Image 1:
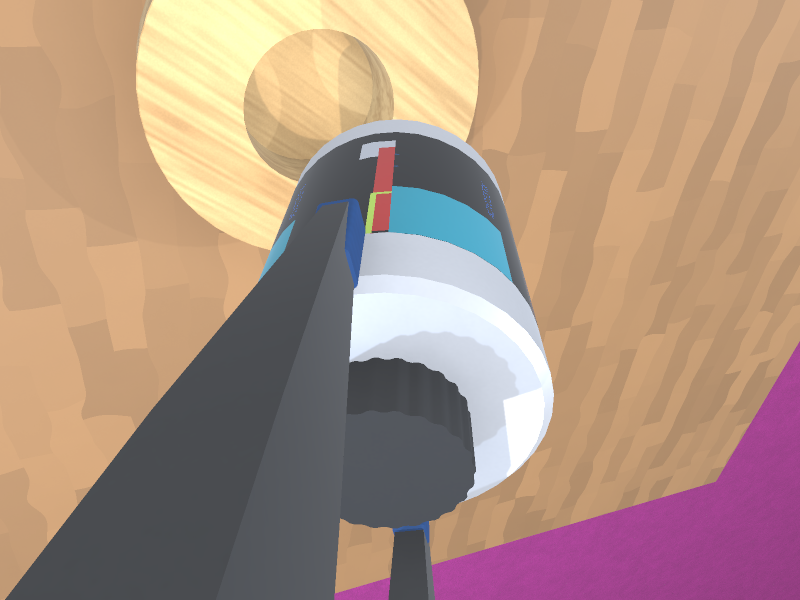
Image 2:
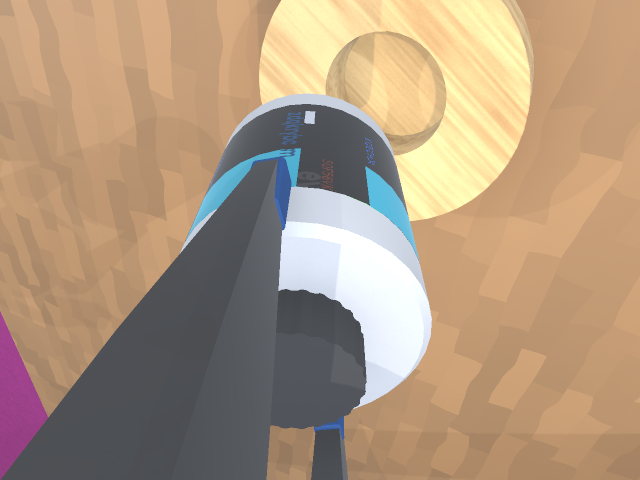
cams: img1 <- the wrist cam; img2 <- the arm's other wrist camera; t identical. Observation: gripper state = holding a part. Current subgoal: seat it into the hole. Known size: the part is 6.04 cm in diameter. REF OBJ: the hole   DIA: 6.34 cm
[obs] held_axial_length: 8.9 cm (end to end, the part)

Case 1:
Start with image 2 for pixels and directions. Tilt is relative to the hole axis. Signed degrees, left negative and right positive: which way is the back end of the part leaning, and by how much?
+21°
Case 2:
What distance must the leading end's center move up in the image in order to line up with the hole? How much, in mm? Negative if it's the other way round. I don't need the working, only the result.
-2
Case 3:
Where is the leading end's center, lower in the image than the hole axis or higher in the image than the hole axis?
Higher
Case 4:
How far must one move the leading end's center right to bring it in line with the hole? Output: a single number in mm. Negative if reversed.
-1
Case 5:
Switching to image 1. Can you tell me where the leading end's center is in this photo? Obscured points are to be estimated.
(397,220)
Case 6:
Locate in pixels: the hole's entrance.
(321,111)
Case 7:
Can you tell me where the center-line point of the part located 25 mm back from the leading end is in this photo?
(395,267)
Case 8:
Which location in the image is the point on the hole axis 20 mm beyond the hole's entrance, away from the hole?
(334,127)
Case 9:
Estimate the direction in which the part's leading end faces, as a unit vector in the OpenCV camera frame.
[0.02, -0.58, 0.81]
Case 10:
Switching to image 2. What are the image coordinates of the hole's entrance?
(383,97)
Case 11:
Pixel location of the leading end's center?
(309,176)
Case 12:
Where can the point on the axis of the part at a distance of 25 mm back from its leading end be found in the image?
(306,214)
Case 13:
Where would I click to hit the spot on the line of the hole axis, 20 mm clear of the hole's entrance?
(371,110)
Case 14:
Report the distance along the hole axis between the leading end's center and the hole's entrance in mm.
96 mm
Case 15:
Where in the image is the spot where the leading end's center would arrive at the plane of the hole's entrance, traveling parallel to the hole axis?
(385,93)
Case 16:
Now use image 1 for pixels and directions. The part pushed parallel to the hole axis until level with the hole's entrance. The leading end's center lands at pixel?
(319,118)
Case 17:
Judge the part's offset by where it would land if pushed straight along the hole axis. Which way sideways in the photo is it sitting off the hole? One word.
left
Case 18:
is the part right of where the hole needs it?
no
